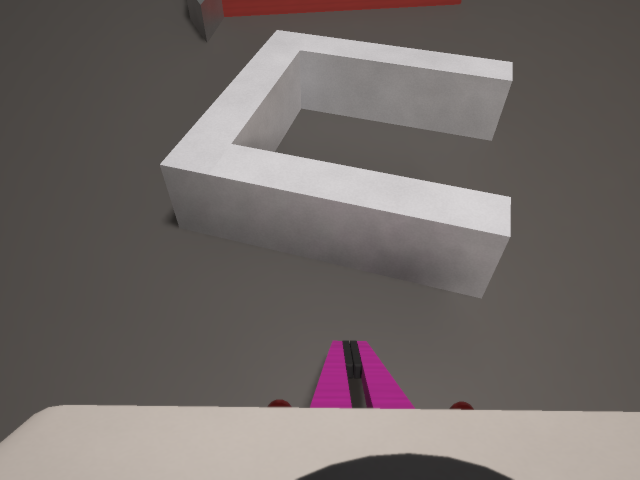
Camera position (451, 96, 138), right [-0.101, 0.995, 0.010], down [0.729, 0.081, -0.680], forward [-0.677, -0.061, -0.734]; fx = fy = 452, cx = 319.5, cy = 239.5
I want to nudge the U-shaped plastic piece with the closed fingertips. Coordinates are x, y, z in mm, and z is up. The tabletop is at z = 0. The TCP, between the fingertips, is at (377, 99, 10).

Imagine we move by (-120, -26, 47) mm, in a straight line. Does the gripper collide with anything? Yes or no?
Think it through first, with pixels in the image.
Path of the gripper's tip: (349, 346) to (311, 34)
Height above the table: 10 mm to 56 mm
After 43 mm, a finger hits the U-shaped plastic piece at (347, 218).
Answer: Yes

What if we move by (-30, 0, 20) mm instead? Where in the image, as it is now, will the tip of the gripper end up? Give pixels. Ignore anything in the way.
(357, 235)

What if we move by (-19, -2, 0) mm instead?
(346, 297)

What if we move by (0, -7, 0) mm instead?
(328, 344)
